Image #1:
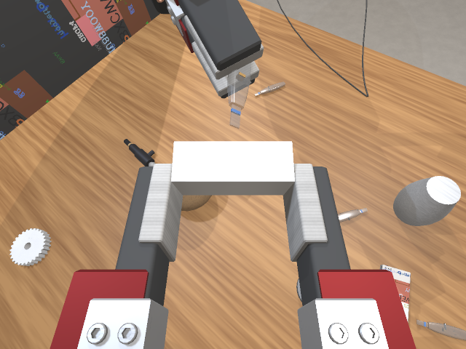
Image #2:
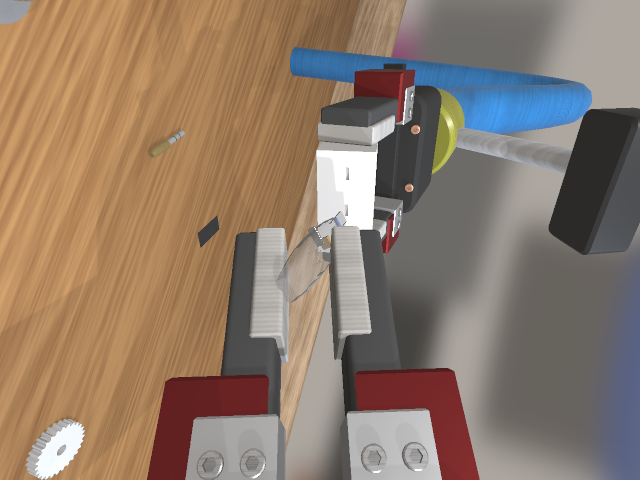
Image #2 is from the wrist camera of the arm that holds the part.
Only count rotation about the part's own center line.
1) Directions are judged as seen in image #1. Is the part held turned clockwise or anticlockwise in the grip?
Clockwise

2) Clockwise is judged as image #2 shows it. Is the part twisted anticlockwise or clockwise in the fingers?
Anticlockwise
